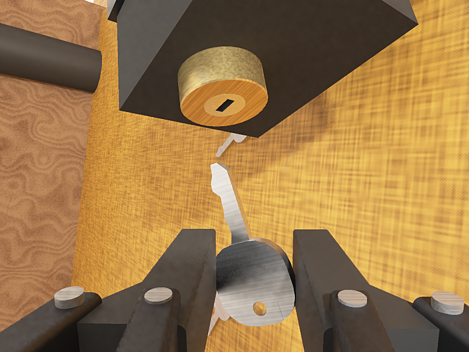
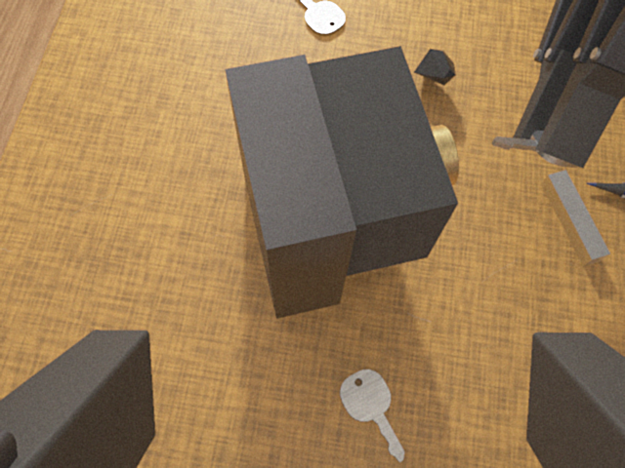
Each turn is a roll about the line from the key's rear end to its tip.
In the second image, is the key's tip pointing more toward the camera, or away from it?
Toward
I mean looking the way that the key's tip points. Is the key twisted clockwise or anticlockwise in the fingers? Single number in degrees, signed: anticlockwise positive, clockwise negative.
25
